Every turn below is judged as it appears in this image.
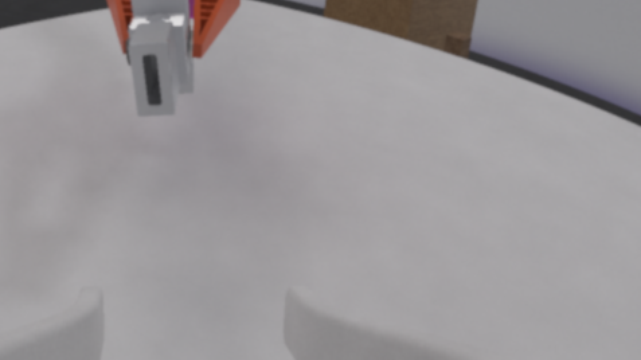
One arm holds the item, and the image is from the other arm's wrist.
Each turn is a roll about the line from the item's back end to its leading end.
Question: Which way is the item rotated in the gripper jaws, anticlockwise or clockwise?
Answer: anticlockwise
